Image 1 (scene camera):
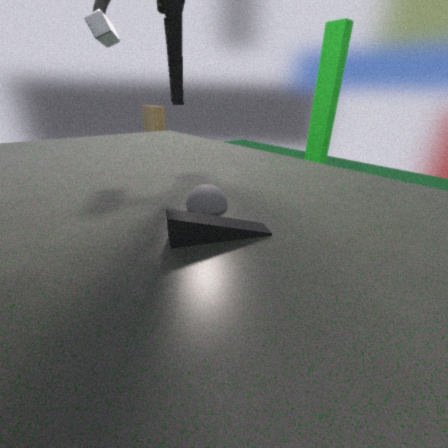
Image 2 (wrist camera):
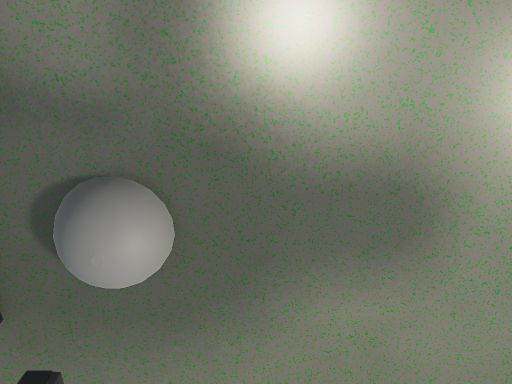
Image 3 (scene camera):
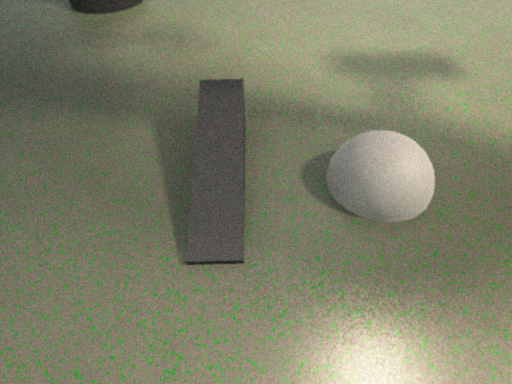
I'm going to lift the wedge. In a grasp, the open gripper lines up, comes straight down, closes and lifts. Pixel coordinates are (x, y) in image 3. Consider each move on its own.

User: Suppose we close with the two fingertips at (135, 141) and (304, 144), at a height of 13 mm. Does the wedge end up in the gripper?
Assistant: Yes

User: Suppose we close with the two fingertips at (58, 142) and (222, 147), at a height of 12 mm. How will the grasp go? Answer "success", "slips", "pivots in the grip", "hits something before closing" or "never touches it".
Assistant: hits something before closing

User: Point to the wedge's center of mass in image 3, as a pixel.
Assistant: (221, 147)

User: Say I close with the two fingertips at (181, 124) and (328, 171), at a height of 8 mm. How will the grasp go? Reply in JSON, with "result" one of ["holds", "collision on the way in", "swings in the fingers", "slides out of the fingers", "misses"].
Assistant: {"result": "collision on the way in"}

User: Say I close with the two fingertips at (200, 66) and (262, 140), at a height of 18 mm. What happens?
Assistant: It slips out as the fingers close.

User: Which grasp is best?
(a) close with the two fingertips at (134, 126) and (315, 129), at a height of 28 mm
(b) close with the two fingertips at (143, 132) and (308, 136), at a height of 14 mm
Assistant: (b)

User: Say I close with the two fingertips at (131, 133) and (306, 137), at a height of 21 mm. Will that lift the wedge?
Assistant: Yes.

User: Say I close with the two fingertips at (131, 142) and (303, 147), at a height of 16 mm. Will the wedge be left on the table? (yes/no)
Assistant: no

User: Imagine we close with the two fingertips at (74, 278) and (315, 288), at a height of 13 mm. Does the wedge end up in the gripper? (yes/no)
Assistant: no

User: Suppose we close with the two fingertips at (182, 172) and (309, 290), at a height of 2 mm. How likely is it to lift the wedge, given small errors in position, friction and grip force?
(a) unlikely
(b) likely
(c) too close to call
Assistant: c
